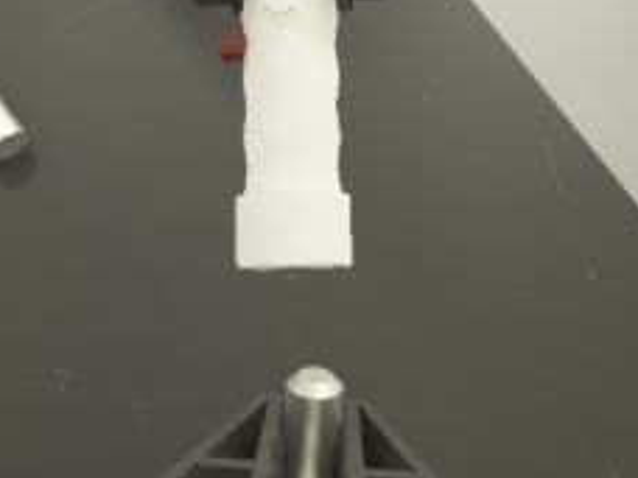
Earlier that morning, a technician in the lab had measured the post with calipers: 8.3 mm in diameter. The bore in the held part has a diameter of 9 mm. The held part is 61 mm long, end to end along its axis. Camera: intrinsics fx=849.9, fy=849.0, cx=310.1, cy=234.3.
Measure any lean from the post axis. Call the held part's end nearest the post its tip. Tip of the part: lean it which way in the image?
Left
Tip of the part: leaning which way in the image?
Right
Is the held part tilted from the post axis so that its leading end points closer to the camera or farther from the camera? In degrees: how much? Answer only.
closer, 20 degrees
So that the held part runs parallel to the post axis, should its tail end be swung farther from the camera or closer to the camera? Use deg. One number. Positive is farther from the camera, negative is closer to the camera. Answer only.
-20
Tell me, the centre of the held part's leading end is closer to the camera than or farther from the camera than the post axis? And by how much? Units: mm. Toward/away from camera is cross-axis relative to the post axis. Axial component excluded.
closer, 5.8 mm
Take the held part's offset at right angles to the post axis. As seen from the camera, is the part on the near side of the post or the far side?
near
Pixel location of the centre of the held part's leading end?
(294, 267)
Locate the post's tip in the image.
(315, 375)
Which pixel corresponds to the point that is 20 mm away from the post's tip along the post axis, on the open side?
(324, 245)
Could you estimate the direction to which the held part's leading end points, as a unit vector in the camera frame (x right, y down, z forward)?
[0.02, 1.00, -0.06]
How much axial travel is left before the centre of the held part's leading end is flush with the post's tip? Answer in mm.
18.4 mm
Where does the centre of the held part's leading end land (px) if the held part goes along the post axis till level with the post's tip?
(287, 392)
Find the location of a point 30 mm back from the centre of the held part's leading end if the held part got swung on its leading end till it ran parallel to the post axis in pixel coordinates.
(307, 37)
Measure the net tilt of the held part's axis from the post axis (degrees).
21 degrees
